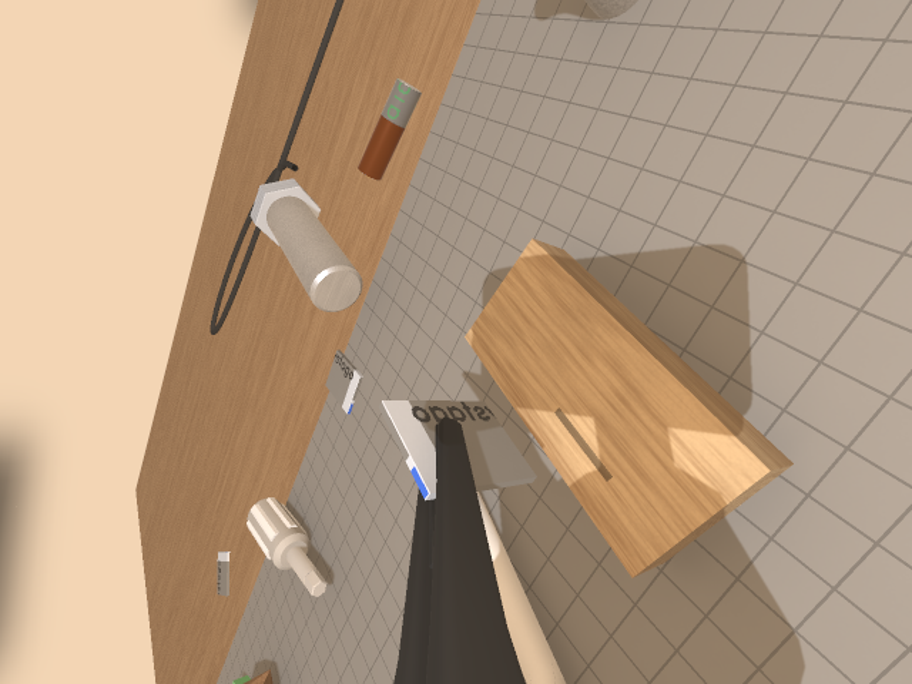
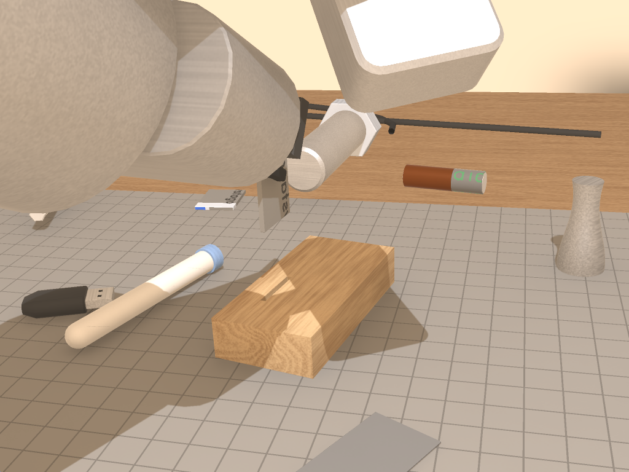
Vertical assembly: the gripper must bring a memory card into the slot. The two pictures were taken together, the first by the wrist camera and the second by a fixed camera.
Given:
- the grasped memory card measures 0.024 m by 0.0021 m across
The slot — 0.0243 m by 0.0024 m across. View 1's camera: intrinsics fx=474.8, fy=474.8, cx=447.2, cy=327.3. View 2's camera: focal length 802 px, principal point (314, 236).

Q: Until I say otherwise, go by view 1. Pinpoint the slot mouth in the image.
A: (581, 442)
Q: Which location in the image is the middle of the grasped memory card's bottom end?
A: (507, 439)
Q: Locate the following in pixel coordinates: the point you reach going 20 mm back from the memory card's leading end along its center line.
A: (446, 443)
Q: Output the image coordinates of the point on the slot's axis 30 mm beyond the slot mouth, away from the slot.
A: (511, 449)
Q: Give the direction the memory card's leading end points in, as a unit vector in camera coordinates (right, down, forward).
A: [0.75, 0.11, 0.65]
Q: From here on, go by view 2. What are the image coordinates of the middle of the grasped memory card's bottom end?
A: (275, 222)
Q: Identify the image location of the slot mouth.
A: (276, 288)
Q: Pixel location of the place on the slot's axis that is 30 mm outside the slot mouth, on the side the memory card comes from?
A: (272, 222)
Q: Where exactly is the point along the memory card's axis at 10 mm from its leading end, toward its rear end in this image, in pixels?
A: (274, 199)
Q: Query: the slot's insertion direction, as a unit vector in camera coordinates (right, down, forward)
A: [0.04, 0.92, 0.38]
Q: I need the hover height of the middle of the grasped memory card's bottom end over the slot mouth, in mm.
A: 29
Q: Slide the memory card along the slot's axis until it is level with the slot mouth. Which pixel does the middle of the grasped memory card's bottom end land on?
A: (279, 285)
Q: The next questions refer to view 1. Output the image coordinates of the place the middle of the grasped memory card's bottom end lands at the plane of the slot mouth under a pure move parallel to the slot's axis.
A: (575, 434)
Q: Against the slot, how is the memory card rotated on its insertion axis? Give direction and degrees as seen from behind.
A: Anticlockwise 2°
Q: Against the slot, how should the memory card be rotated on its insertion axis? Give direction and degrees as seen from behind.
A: Clockwise 2°
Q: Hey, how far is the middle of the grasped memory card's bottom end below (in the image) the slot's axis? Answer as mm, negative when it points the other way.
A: -2
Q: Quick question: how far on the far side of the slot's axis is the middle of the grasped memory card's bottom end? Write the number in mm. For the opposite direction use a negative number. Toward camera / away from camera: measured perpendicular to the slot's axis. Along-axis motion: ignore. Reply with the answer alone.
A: 2
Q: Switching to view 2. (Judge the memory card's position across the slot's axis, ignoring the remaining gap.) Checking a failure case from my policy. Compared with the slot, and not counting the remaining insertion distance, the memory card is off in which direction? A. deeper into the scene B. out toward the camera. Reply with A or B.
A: A
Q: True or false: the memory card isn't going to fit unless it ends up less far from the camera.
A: True
